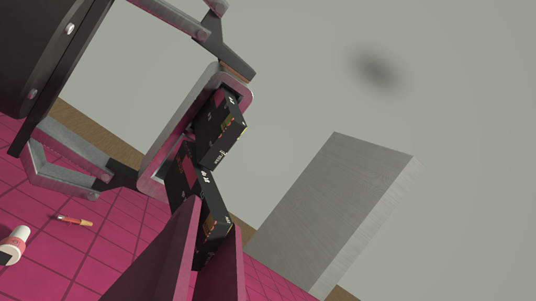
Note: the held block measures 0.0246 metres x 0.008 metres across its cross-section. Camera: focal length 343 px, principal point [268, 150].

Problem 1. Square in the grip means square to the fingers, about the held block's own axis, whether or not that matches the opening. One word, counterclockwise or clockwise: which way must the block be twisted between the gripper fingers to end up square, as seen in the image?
clockwise
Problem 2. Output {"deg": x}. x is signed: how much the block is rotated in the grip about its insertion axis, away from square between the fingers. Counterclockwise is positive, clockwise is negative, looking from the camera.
{"deg": 15}
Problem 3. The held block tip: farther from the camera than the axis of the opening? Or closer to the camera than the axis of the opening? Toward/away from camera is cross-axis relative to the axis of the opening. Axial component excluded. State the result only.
Closer
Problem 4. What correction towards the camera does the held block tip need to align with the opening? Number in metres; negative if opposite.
-0.0069
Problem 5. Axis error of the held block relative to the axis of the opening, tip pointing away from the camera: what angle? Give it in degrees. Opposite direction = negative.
-6
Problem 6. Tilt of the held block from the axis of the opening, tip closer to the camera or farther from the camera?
Closer
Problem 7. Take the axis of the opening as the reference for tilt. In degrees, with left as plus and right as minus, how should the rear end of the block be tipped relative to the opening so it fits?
+11°
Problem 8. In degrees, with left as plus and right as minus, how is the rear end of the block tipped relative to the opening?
-11°
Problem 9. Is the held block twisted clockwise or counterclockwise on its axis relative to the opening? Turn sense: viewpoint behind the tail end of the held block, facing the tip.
Counterclockwise
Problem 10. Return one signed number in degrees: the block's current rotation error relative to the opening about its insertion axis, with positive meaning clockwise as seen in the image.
-10
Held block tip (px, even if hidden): [180, 161]
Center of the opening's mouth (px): [178, 162]
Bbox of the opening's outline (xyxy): [154, 136, 202, 186]
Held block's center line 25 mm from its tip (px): [190, 193]
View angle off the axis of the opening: 28°
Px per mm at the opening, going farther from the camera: 1.7
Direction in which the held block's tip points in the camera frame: [-0.37, -0.52, 0.76]
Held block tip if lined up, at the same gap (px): [177, 173]
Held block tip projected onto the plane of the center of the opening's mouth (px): [180, 150]
